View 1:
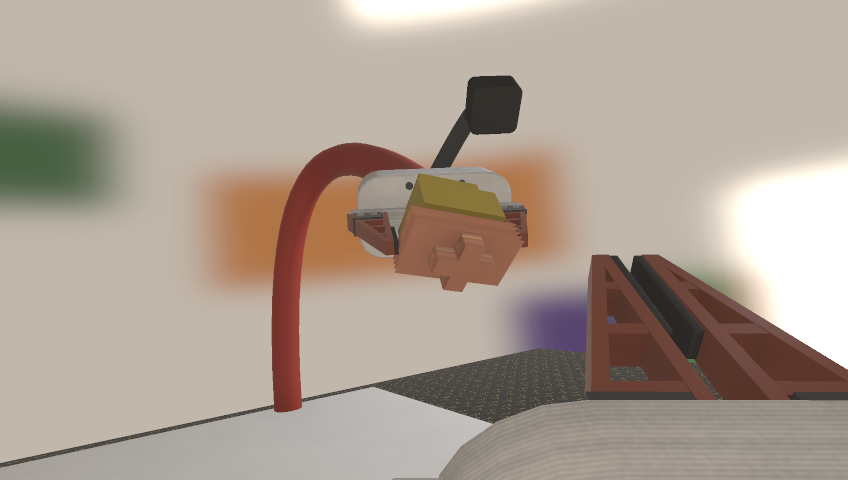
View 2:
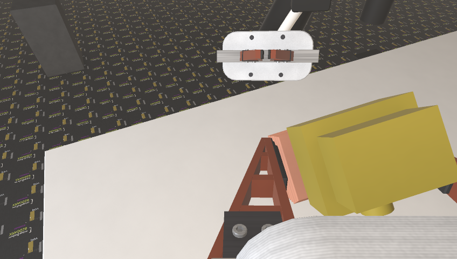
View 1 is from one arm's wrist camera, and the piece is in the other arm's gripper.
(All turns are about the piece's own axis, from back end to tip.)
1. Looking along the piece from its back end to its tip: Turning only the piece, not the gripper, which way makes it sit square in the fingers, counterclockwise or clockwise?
Clockwise
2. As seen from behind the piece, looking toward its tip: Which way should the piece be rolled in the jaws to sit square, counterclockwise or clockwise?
Clockwise
